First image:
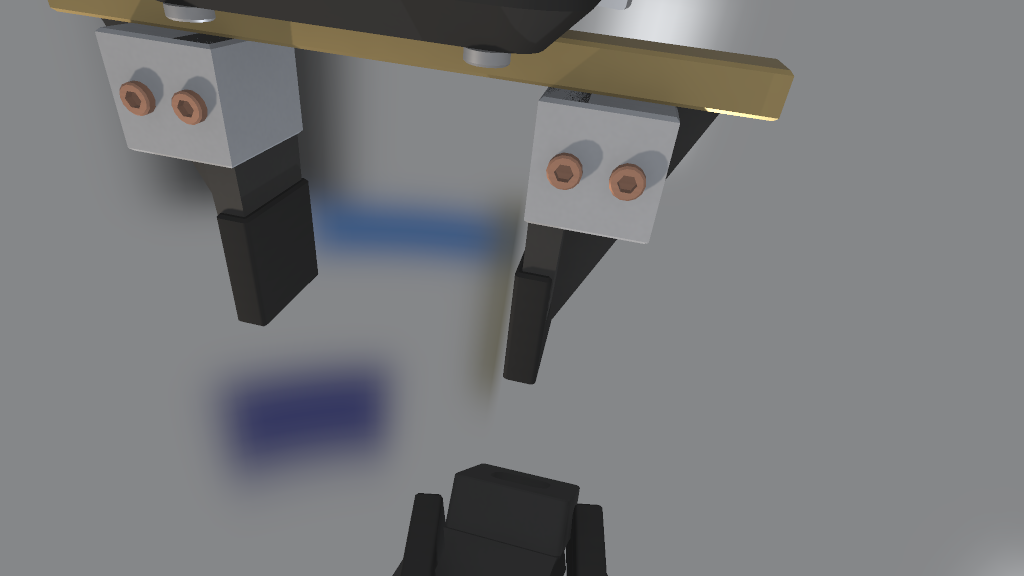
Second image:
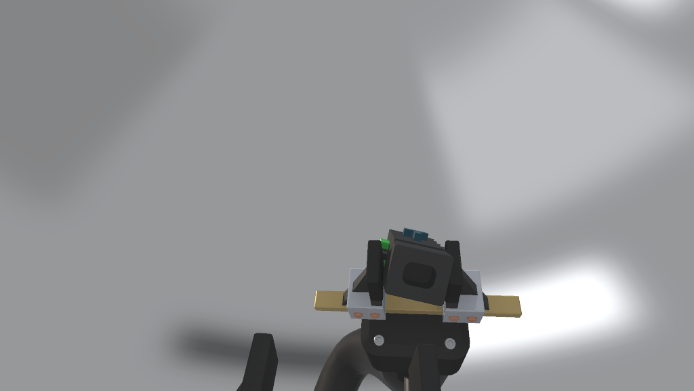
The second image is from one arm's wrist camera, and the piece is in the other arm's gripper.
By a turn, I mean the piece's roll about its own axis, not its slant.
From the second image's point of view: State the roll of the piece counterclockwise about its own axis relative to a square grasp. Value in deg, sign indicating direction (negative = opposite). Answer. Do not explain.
-14

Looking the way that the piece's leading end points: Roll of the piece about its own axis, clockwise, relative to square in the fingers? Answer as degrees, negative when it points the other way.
-14
